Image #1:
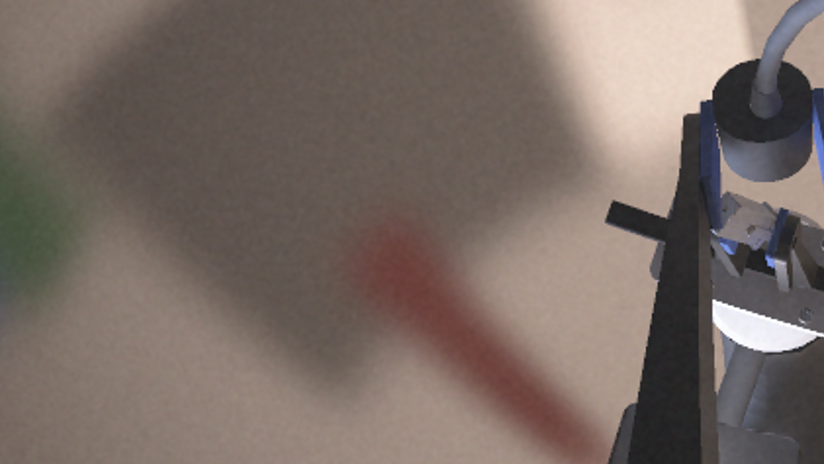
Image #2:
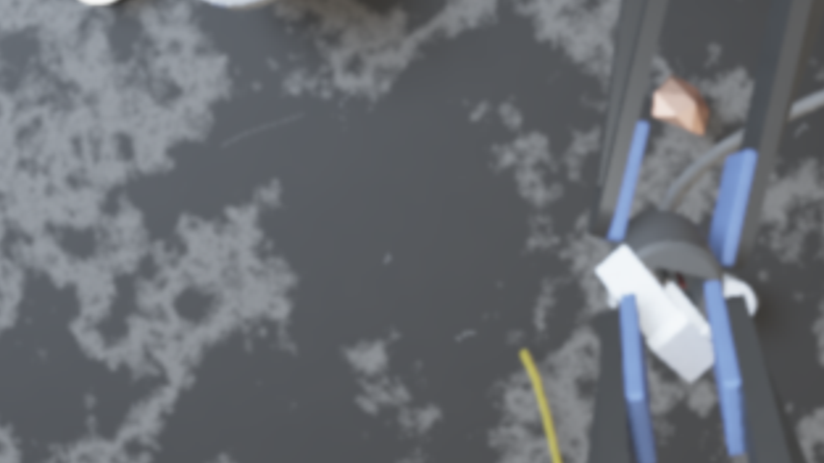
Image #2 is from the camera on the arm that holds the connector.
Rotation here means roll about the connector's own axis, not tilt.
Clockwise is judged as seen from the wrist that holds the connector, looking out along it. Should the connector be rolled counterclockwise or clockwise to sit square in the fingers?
Clockwise
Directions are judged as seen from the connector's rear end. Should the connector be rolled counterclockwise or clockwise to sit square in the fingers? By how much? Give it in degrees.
Clockwise, 26°
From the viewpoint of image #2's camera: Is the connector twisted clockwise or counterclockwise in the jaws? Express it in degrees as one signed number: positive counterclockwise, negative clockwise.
26
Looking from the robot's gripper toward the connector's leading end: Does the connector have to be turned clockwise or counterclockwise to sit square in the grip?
Clockwise
